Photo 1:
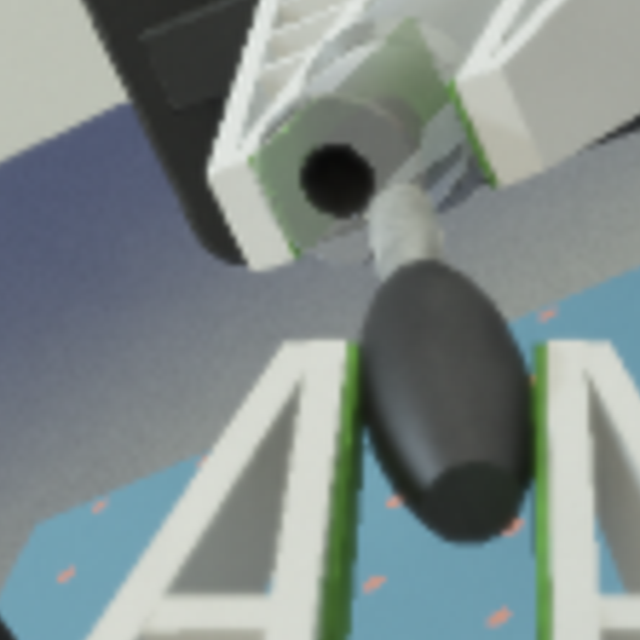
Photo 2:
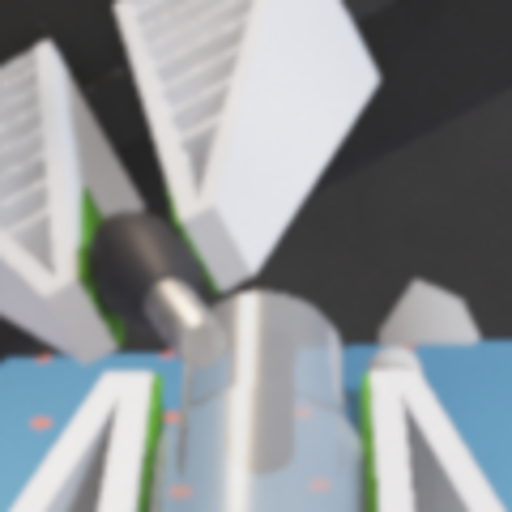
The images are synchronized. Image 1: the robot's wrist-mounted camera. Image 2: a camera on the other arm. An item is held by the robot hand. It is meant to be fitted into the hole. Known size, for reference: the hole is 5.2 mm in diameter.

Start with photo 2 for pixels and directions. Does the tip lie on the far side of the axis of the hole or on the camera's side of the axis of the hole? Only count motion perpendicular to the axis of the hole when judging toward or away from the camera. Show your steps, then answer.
Photo 2: tip at x=202, y=345, hole at x=263, y=353
Photo 1: tip at x=400, y=209, hole at x=337, y=181
Let g be the gap along the axis, d the offset away from photo 2's camera, and s the offset to the right in photo 2
s ≈ -5.1 mm
In photo 2 it looks 0.5 mm out along the axis: 0.6 g - 0.8 d - 0.02 s = 0.5
In photo 1 it looks 4.3 mm across the axis (right is positive): 0.95 d - 0.32 s = 4.3
Solving: g = 4.4 mm, d = 2.8 mm
So: far side

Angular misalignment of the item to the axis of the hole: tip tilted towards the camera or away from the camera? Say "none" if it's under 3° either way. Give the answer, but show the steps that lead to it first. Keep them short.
Tip at x=202, y=345
30 mm back along its center line: x=128, y=251
If it were straight, that would be at x=216, y=164
The difference has a component of 76.9 px away from the camera
At about 8.47 px/mm, that's 76.9 / 8.47 = 9.1 mm
Its rear end leans asin(9.1 / 30) = 18° that way, so its tip points towards the camera
So: towards

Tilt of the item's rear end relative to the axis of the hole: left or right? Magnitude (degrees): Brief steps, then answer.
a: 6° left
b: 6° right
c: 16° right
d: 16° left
Tip at x=202, y=345
30 mm back along its center line: x=128, y=251
If it were straight, that would be at x=216, y=164
The difference has a component of 84.6 px left
At about 10.01 px/mm, that's 84.6 / 10.01 = 8.5 mm
Its rear end leans asin(8.5 / 30) = 16° that way, so its tip points right
So: d
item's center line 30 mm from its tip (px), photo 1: x=461, y=459
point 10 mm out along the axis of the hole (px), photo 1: x=289, y=230
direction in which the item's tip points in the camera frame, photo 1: [-0.16, -0.48, 0.86]
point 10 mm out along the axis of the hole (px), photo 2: x=265, y=283
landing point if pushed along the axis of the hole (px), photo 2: x=200, y=377
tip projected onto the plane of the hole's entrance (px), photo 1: x=418, y=188

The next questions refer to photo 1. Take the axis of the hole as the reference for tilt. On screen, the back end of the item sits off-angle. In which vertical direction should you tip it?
Up

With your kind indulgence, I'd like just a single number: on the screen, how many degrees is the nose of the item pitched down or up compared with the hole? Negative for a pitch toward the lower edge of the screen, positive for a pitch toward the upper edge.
+8°
